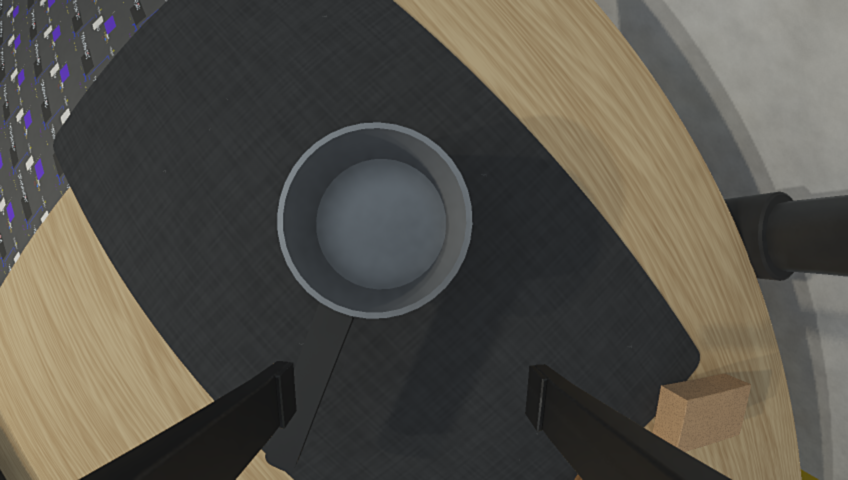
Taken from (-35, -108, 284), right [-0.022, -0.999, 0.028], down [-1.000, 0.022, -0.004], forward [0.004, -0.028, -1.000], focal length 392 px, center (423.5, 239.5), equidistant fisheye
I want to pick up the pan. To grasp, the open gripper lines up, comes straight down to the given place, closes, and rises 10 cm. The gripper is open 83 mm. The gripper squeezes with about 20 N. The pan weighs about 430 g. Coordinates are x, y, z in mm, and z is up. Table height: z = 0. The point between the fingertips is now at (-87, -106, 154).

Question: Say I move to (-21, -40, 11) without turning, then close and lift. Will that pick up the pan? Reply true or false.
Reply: true

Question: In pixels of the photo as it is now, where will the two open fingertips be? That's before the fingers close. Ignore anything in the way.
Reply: (262, 223) and (374, 224)

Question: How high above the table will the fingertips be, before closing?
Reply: 11 mm
